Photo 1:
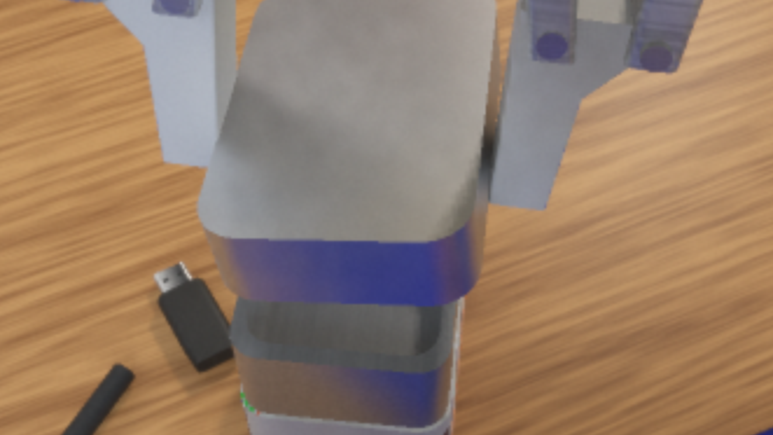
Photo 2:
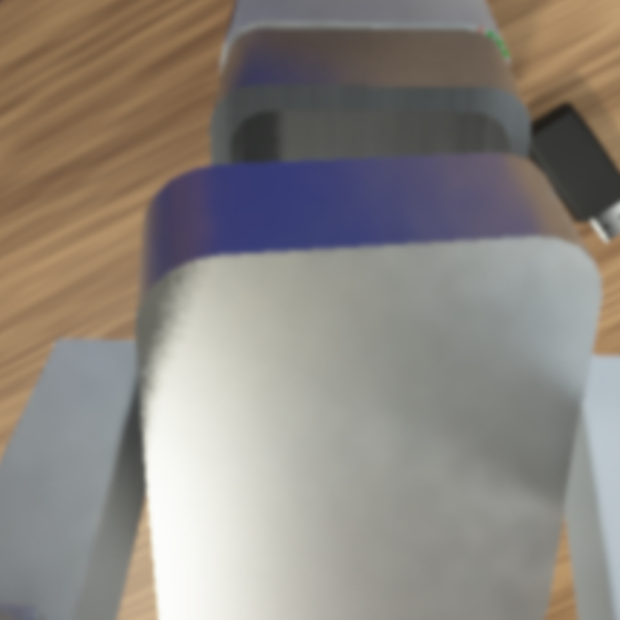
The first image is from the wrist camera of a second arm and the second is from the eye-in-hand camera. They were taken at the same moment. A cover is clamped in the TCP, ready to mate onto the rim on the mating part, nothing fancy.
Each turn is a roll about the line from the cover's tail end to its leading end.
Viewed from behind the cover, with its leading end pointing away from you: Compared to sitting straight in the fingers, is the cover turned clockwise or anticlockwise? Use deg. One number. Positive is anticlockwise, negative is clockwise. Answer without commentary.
0

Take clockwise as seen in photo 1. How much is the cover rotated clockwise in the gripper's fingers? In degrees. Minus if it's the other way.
0
